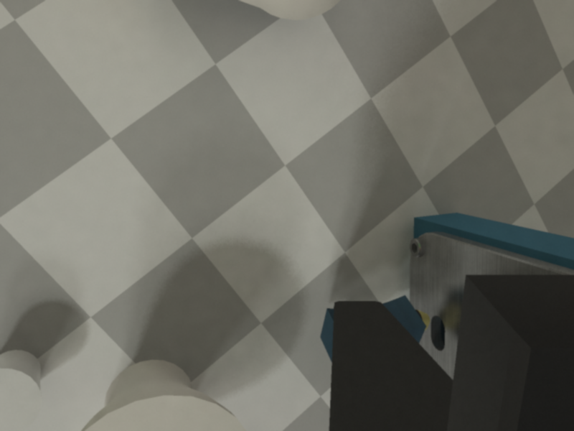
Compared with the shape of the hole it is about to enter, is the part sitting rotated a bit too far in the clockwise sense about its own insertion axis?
Yes
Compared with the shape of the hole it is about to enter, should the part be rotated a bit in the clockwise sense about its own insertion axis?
No
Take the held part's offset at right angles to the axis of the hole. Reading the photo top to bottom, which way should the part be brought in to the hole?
Toward the bottom
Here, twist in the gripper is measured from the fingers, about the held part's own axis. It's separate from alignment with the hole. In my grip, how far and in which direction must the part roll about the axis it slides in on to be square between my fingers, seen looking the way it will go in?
20° counterclockwise
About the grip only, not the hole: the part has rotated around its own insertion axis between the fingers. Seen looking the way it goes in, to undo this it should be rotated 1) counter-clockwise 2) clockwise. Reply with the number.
1
